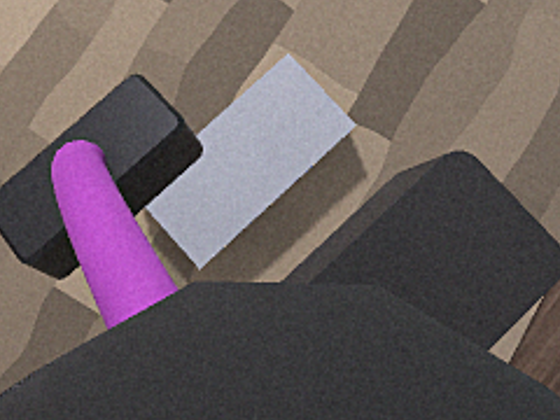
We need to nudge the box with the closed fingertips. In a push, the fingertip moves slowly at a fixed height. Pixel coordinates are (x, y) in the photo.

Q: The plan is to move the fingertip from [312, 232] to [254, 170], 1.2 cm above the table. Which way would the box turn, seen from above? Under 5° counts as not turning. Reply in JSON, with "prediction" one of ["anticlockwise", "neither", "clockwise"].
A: {"prediction": "neither"}
